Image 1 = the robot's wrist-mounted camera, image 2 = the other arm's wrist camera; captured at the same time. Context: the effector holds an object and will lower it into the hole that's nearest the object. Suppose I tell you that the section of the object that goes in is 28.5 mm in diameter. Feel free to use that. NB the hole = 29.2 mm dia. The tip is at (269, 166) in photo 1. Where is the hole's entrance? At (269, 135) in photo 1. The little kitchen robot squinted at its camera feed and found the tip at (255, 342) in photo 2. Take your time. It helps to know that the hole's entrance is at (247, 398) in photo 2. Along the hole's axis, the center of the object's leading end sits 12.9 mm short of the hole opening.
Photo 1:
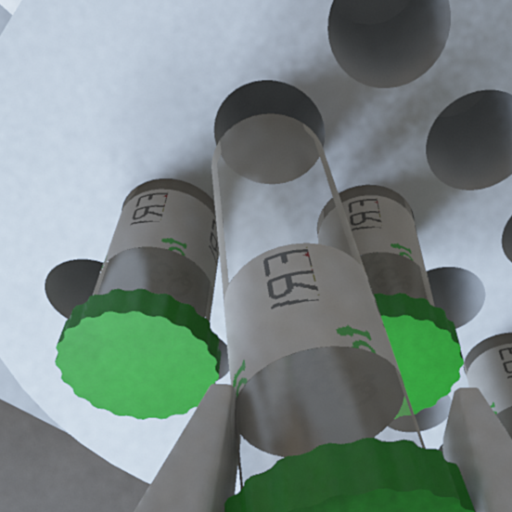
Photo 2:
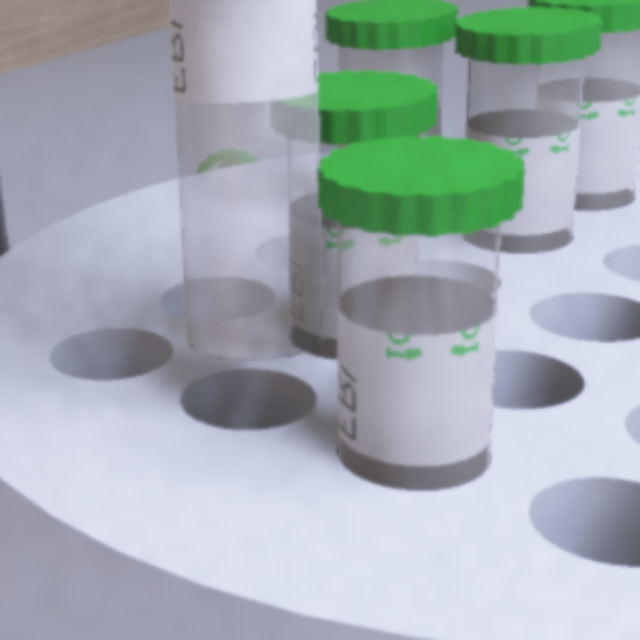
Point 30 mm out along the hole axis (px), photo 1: (266, 196)
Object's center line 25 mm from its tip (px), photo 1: (281, 223)
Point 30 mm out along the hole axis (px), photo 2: (243, 267)
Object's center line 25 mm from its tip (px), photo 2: (250, 225)
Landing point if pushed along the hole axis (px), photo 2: (256, 397)
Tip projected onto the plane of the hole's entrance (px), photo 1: (270, 142)

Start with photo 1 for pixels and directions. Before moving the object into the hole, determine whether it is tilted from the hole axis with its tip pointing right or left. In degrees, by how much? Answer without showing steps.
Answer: 8° left

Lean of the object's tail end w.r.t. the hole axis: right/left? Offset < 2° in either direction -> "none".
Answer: Right

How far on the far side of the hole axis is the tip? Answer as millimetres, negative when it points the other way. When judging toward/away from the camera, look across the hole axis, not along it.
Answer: +1.9

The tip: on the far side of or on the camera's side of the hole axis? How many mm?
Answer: 1.9 mm to the far side

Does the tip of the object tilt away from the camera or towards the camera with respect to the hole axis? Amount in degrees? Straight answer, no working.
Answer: 0°
